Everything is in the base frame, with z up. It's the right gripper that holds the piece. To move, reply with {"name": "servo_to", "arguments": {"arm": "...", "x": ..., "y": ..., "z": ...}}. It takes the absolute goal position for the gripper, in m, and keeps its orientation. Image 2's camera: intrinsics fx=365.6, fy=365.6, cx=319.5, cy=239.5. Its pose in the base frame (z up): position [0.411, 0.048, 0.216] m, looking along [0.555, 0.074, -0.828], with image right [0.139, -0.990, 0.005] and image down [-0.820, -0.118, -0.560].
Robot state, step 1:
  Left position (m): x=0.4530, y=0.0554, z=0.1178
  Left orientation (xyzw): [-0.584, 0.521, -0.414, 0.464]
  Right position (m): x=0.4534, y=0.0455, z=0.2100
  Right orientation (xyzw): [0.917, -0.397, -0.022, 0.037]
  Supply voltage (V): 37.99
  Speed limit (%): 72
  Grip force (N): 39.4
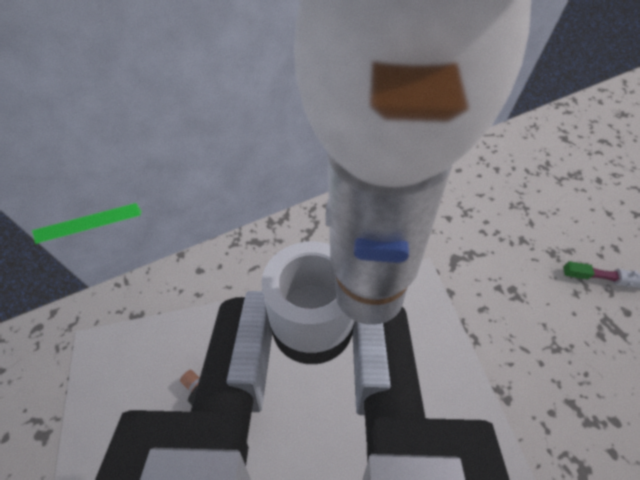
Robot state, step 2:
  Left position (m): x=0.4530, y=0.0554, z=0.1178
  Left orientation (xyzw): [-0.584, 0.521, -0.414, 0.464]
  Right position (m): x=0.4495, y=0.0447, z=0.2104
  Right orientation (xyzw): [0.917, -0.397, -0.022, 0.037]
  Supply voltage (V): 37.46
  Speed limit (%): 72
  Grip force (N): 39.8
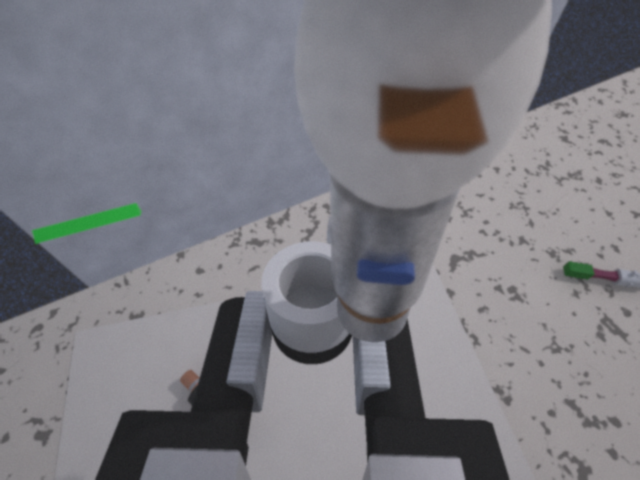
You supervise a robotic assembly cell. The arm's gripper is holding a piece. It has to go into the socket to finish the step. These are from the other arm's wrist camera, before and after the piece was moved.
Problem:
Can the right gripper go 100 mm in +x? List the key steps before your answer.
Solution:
Now at x=0.4495, y=0.0447, z=0.2104
Move by x=0.1000, y=0.0000, z=0.0000
x: 0.4495 + 0.1000 = 0.5495
y: 0.0447 + 0.0000 = 0.0447
z: 0.2104 + 0.0000 = 0.2104
Final answer: {"name": "servo_to", "arguments": {"arm": "right", "x": 0.5495, "y": 0.0447, "z": 0.2104}}

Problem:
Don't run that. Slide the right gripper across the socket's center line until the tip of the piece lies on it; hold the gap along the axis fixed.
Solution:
{"name": "servo_to", "arguments": {"arm": "right", "x": 0.4574, "y": 0.0594, "z": 0.2093}}
